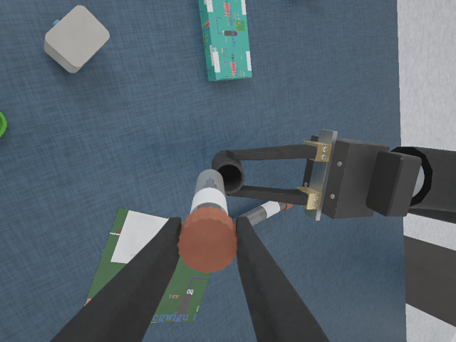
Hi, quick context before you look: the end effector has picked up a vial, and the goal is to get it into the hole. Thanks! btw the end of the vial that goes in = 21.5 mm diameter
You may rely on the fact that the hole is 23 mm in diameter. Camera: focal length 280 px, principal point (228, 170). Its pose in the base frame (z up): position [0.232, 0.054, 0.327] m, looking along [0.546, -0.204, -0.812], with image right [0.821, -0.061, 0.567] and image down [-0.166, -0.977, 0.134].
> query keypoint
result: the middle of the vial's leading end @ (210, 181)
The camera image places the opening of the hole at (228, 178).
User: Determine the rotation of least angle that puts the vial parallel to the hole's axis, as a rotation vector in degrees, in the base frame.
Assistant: [0, -1, 0]
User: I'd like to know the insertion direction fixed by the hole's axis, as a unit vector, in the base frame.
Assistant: [0.54, 0.02, -0.84]
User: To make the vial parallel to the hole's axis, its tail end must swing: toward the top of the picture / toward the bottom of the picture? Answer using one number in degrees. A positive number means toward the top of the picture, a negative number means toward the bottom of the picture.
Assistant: 0
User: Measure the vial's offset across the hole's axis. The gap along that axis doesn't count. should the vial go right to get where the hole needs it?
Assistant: yes
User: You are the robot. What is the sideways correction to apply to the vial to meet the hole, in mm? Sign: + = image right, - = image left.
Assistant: +15.4 mm
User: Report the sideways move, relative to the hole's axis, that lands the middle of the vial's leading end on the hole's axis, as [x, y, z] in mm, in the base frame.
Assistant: [13.1, 0.5, 8.3]
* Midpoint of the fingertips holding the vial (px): (208, 233)
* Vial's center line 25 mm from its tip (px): (209, 190)
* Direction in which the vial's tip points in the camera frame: [-0.05, -0.23, 0.97]
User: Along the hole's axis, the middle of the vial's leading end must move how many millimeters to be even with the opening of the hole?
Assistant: Hard to tell when looking along the axis: probably 0 to 22 mm. A look from the side would settle it.
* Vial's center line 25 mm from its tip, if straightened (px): (209, 190)
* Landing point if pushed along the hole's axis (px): (210, 180)
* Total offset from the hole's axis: 15.5 mm
